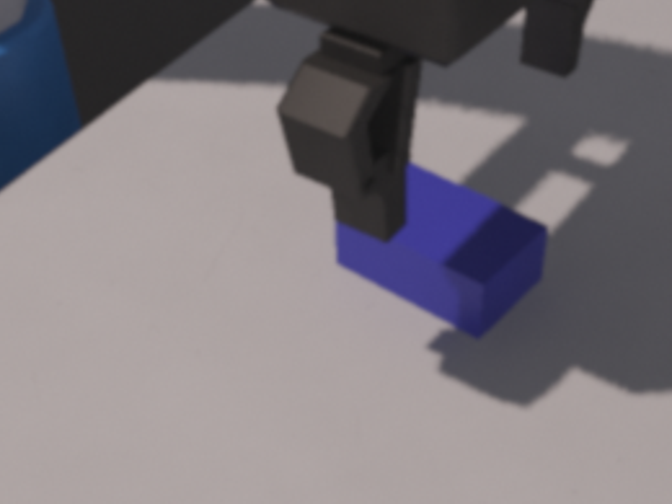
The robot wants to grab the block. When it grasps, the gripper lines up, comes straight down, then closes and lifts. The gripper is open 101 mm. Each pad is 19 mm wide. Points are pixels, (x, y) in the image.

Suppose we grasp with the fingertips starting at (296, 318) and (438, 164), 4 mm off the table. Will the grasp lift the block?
Yes
